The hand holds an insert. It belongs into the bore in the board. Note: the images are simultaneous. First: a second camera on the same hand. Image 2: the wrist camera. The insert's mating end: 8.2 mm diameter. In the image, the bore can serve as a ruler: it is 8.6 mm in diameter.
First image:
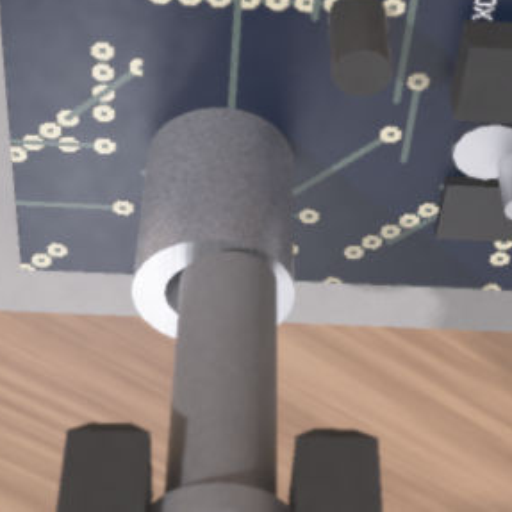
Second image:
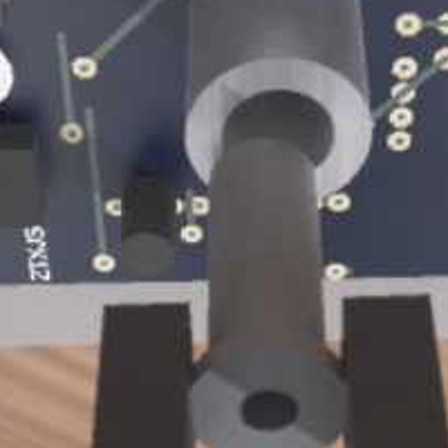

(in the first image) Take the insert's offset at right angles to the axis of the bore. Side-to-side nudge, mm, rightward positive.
-1.2 mm

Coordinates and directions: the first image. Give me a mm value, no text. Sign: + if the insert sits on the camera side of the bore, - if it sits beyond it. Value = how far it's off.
3.2
